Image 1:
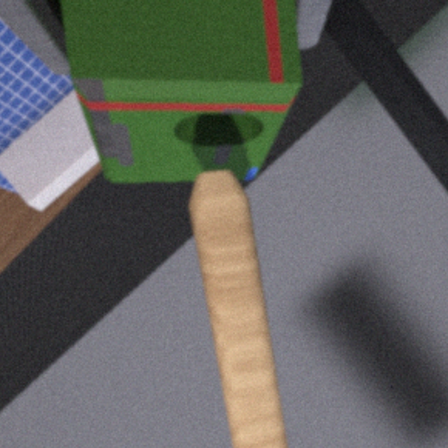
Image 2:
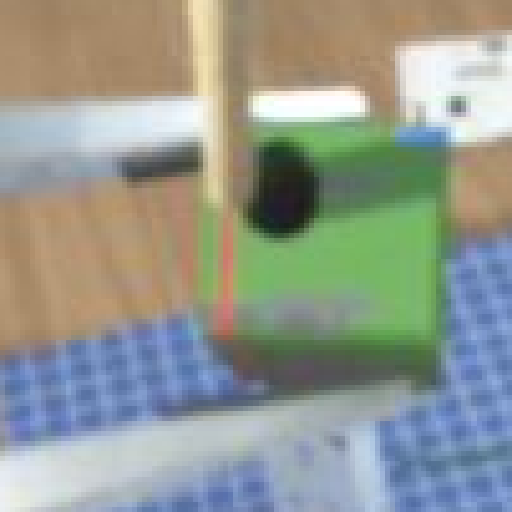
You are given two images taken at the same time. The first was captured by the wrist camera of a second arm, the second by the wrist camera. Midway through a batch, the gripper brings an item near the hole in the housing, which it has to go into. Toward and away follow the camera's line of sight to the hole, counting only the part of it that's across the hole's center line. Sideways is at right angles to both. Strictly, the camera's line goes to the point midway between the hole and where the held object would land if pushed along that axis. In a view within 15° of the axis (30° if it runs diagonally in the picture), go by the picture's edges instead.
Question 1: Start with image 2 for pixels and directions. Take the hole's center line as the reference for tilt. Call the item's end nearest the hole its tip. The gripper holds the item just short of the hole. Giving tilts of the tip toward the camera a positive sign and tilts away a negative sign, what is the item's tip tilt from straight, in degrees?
+2°

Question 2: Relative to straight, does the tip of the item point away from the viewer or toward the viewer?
toward
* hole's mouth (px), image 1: x=219, y=130
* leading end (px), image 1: x=214, y=174
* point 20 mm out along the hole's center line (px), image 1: x=232, y=258
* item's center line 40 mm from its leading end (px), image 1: x=257, y=430
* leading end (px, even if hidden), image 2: x=232, y=186
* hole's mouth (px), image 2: x=280, y=189
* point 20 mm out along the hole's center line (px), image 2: x=263, y=145
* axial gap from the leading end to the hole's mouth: 9 mm
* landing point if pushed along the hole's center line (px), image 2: x=241, y=203
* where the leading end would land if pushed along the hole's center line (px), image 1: x=208, y=113
